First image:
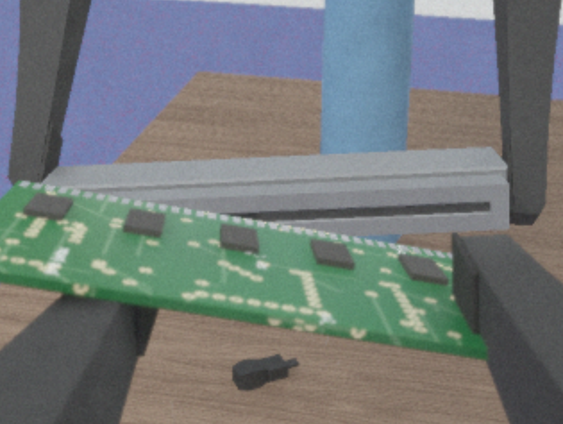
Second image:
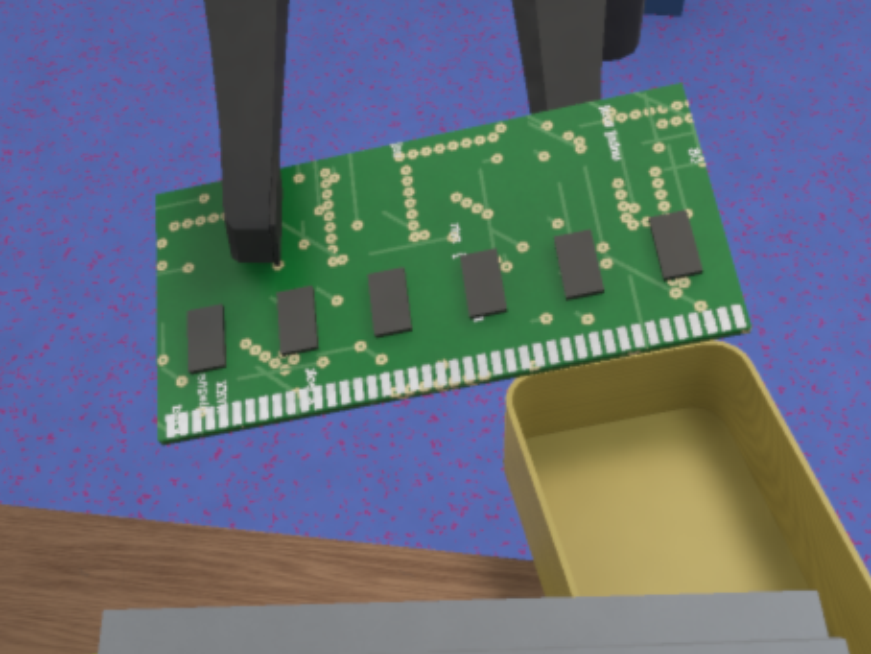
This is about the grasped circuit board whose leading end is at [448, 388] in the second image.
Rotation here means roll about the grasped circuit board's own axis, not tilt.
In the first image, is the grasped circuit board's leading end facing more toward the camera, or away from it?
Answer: away
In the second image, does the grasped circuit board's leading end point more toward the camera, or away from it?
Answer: toward
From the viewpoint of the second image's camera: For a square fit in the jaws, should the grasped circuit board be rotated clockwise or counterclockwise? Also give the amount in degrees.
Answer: 13° clockwise
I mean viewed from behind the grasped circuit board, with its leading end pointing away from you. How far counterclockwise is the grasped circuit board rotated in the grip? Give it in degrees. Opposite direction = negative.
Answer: -13
